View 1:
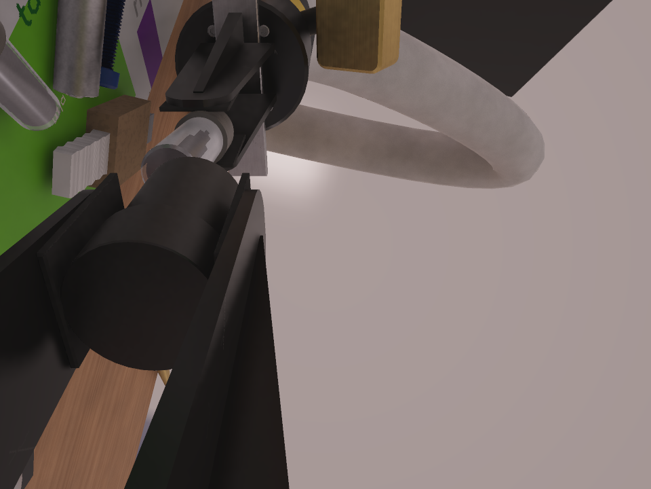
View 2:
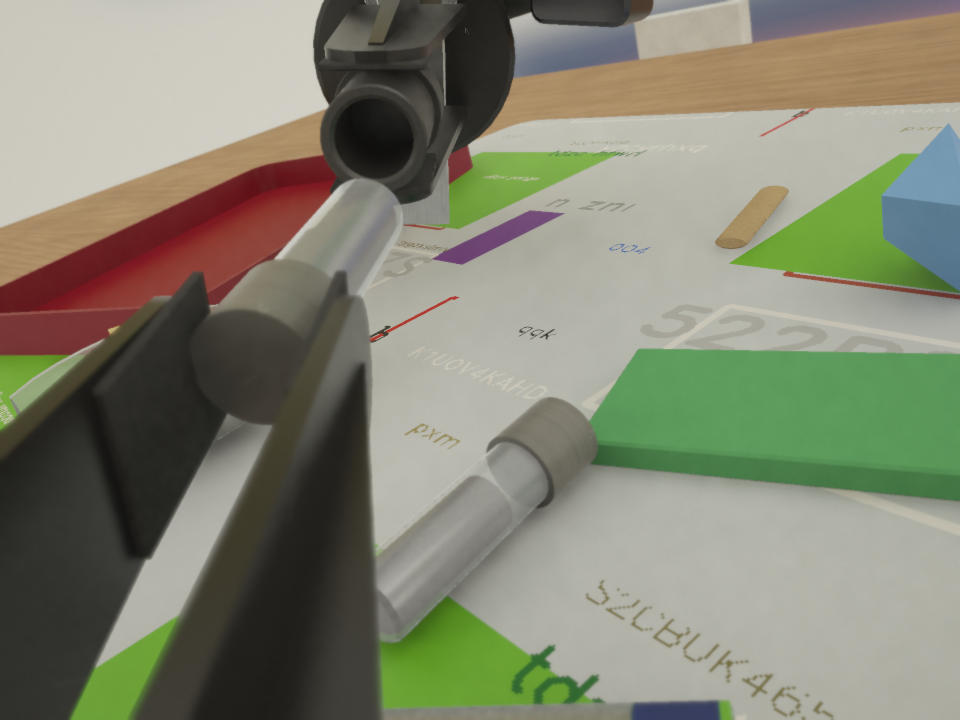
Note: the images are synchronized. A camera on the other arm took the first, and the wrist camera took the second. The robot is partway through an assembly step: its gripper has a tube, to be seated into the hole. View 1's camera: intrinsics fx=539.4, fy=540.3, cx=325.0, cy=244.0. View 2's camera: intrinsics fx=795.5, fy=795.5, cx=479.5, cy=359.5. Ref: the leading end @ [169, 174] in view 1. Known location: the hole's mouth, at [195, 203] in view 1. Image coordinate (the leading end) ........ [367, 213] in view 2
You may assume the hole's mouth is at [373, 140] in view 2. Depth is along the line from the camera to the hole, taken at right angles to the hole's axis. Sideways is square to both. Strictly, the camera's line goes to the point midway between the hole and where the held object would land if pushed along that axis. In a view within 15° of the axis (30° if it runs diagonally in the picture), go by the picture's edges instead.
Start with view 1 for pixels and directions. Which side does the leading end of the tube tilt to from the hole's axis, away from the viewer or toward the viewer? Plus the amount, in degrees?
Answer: 7 deg toward

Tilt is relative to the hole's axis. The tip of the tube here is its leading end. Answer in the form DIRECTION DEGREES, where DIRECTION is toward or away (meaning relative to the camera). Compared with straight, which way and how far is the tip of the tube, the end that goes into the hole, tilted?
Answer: toward 7

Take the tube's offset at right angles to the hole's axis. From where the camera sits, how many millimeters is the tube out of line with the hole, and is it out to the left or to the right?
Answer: 8 mm, to the left

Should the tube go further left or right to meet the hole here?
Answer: right
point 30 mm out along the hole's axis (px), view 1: [220, 152]
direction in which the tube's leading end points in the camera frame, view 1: [0.03, 0.38, -0.93]
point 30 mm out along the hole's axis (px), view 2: [350, 185]
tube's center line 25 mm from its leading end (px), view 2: [325, 271]
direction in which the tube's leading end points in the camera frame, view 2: [0.13, -0.50, 0.86]
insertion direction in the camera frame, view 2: [0.00, -0.48, 0.88]
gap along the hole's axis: 15 mm
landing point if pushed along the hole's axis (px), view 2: [377, 188]
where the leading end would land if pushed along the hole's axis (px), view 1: [150, 202]

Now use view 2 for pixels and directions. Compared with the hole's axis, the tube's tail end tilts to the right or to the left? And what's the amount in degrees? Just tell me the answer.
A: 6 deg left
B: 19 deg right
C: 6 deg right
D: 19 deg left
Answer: A
